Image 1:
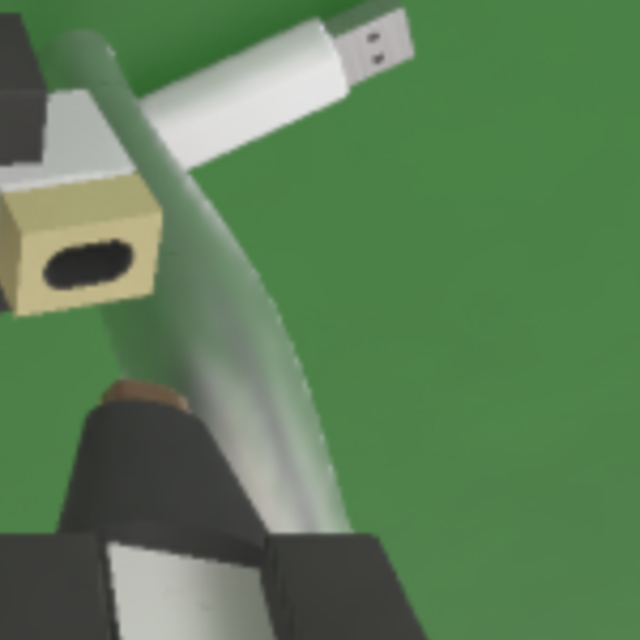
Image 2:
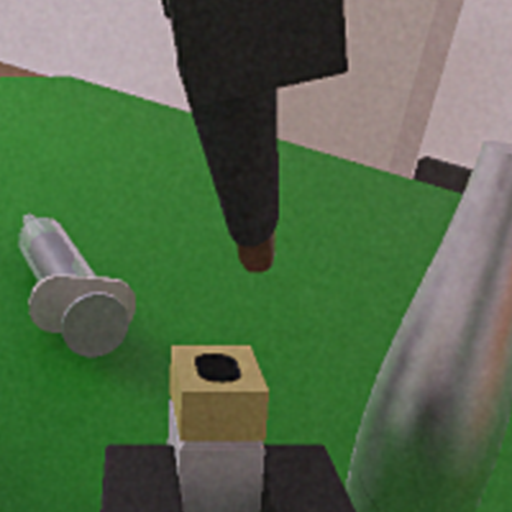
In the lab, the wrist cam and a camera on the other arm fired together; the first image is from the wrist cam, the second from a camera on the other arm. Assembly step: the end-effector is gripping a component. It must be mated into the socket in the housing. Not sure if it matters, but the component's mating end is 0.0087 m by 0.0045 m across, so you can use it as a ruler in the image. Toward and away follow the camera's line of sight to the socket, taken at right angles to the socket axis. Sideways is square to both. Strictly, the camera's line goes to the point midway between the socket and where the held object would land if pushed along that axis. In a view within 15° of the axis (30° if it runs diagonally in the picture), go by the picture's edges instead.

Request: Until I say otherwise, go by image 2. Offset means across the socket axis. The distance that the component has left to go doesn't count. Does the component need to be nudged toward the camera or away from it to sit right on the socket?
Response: Toward it
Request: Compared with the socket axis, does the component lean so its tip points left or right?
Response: Right
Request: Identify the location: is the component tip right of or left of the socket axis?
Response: Right
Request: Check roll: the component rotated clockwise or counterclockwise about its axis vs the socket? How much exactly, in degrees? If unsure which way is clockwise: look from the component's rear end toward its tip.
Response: Clockwise, 12°
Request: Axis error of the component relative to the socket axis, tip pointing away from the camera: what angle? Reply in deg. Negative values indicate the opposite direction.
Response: 19
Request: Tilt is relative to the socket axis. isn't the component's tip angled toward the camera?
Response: no
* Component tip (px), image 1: x=141, y=397
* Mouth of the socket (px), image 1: x=88, y=265
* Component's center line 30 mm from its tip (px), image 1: x=177, y=589
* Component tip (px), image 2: x=258, y=256
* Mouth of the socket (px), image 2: x=217, y=367
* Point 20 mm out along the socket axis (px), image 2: x=225, y=219
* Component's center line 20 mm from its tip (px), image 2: x=237, y=116
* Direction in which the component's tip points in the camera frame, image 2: [0.23, 0.77, 0.59]
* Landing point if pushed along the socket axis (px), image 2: x=251, y=366
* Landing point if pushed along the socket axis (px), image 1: x=88, y=298
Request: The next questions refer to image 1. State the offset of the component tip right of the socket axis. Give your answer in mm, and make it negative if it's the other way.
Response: -2
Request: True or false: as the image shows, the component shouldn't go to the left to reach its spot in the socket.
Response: True
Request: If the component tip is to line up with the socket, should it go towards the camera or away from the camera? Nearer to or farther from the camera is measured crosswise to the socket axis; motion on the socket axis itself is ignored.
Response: Towards
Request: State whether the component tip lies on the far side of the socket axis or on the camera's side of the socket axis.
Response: Far side
